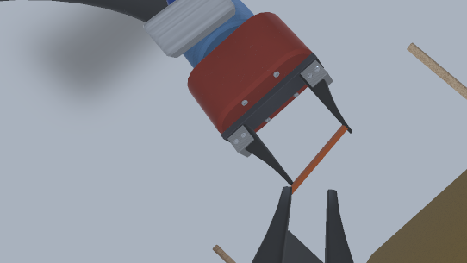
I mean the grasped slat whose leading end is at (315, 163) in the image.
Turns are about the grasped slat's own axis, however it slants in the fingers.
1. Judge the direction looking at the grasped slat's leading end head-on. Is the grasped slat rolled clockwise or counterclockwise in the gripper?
counterclockwise
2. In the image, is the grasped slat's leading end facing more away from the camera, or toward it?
toward
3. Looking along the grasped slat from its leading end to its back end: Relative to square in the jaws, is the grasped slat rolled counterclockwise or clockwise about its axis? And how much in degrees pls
8° counterclockwise
